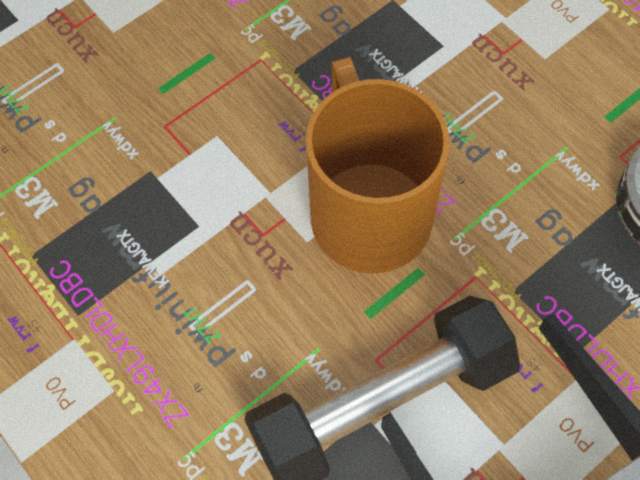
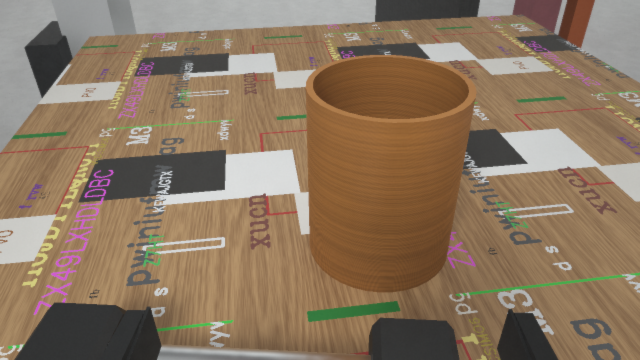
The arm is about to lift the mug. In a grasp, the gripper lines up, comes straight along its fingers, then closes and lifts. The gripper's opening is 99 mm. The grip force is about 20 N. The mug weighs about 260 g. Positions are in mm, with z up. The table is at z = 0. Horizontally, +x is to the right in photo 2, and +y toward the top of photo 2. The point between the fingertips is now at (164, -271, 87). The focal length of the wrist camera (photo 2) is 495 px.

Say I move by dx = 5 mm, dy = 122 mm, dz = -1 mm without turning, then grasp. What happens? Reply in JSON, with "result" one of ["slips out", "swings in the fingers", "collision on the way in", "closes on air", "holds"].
{"result": "collision on the way in"}
